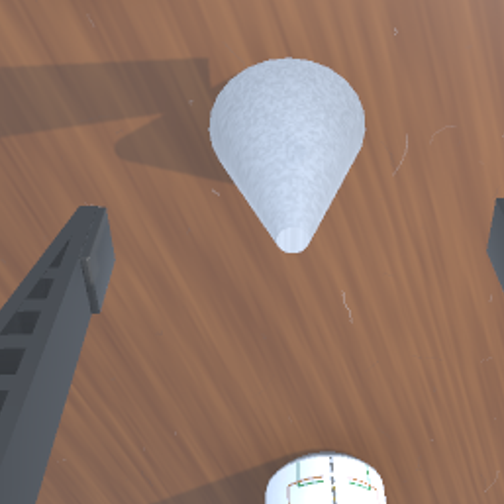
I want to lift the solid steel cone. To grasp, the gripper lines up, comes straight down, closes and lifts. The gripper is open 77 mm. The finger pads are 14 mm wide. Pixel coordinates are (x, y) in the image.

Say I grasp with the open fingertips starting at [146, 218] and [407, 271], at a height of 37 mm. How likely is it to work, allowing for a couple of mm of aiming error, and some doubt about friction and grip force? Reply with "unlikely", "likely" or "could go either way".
unlikely
